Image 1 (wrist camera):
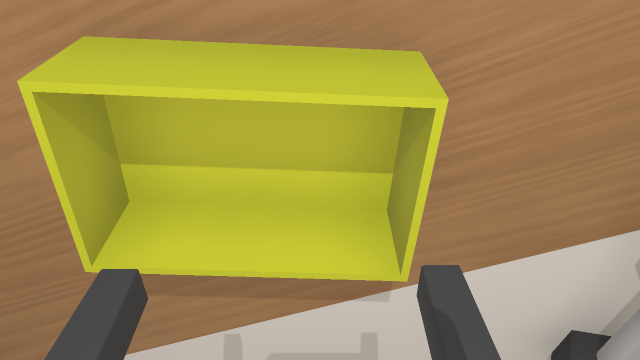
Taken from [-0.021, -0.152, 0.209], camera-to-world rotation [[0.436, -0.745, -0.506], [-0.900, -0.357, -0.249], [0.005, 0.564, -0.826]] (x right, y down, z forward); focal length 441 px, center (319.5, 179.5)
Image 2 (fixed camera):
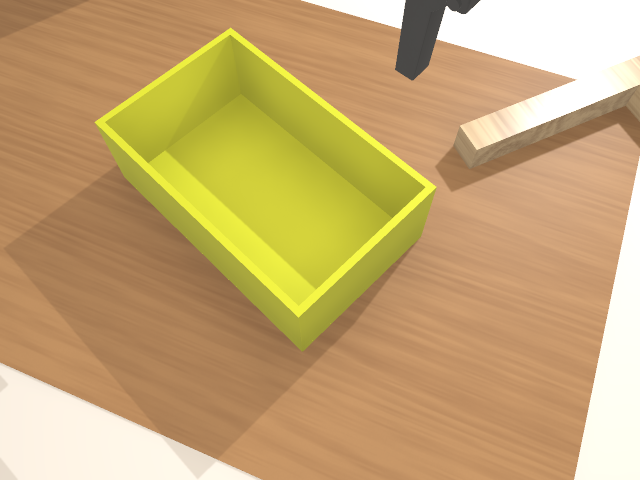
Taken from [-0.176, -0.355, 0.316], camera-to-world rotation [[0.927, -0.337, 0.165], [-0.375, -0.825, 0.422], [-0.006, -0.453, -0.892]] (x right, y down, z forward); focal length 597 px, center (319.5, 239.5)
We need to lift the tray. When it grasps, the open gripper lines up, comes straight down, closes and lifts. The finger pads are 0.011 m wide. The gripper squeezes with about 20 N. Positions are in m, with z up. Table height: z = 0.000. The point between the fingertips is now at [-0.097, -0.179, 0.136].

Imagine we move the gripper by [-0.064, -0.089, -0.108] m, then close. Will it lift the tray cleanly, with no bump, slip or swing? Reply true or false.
false

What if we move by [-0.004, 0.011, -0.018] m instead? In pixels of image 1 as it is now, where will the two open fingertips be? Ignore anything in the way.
[119, 232] and [361, 229]

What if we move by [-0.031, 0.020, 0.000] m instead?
[41, 335] and [291, 332]

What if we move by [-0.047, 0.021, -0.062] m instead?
[114, 225] and [280, 223]

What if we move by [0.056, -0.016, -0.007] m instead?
[302, 106] and [637, 102]

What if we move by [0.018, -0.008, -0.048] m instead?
[232, 138] and [442, 135]

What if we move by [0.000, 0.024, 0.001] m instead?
[35, 257] and [329, 253]
